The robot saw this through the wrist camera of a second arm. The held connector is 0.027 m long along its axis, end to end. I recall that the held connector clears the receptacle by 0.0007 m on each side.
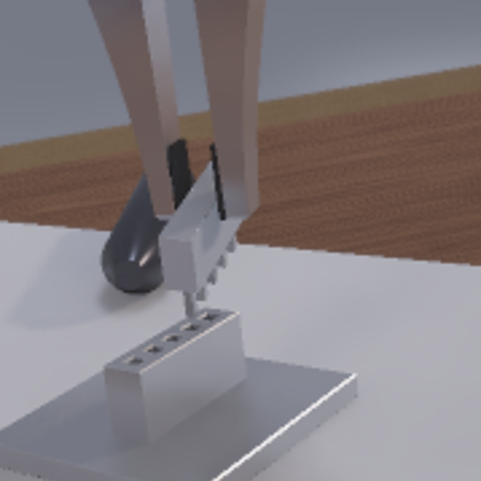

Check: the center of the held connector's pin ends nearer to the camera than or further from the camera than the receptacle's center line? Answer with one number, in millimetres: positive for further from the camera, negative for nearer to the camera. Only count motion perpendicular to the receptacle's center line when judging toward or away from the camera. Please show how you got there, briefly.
Bottom at (212, 281), receptacle at (173, 337)
Gap along the axis ≈ 6.6 mm
Pushed straight in, it lands at (215, 304)
Its miss has a component of 28.0 px further from the camera
Scale that way ≈ 1.3 px/mm
Offset = 28.0 / 1.3 = 21.5 mm
=> 21.5
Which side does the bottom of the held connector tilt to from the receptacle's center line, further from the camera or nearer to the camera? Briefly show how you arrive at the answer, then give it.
If it were straight, the held connector would be seen about 72° from end-on
It's seen about 56° from end-on
Its rear end leans 72 - 56 = 16° nearer to the camera, so its bottom points further from the camera
=> Further
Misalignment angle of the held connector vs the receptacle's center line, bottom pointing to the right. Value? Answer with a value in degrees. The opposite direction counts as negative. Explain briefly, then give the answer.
Bottom at (212, 281)
20 mm back along its center line: (205, 219)
If it were straight, that would be at (204, 211)
The difference has a component of 0.6 px to the left
At about 3.78 px/mm, that's 0.6 / 3.78 = 0.2 mm
Its rear end leans asin(0.2 / 20) = 1° that way, so its bottom points to the right
=> 1
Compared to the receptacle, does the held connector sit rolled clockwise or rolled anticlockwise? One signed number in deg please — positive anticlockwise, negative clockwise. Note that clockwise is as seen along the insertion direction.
13
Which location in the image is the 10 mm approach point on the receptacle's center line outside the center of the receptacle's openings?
(168, 301)
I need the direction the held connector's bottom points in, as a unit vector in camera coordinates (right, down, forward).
[0.15, 0.85, 0.50]
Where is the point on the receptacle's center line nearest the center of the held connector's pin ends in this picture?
(170, 313)
